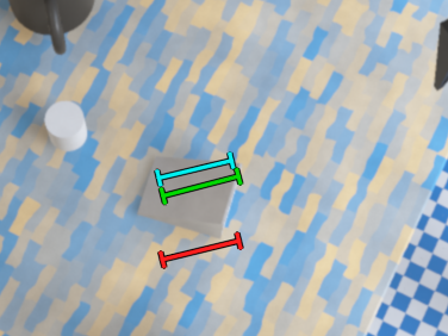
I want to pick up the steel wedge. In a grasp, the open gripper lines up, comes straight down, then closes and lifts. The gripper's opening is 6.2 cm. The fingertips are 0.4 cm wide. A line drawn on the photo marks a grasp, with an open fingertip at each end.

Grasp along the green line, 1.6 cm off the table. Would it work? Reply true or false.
false
